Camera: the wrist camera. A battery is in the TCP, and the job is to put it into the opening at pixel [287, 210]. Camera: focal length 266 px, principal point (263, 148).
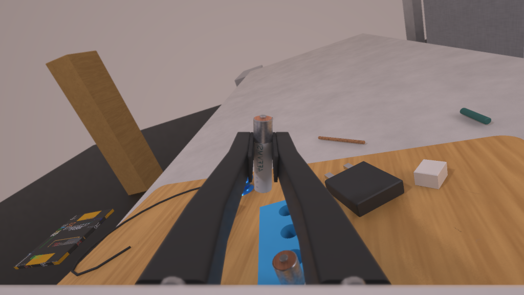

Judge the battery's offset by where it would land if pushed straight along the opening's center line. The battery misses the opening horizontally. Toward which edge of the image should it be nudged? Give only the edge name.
right
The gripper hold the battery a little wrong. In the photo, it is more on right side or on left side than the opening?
Left side
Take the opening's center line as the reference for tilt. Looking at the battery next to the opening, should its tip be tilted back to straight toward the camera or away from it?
Its tip should be tilted back toward the camera.
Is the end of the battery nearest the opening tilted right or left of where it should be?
left
